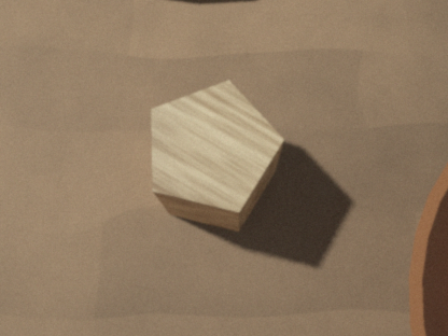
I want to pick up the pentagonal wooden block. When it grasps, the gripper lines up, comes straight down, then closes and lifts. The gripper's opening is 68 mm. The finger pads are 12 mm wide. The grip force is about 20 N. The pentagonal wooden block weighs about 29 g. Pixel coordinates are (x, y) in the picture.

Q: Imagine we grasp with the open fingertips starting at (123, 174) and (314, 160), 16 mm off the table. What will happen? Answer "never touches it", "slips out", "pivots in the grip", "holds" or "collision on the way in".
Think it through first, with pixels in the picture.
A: Way in: clear.
The fingers overlap it by 23 mm from their tips.
Width at the pads: 40 mm
Once gripped, the pads press on it head-on.
Weight: about 29 g
Center of mass: (213, 162), 3 mm horizontally from the middle of where it's gripped
The pads can hold that.
Answer: holds
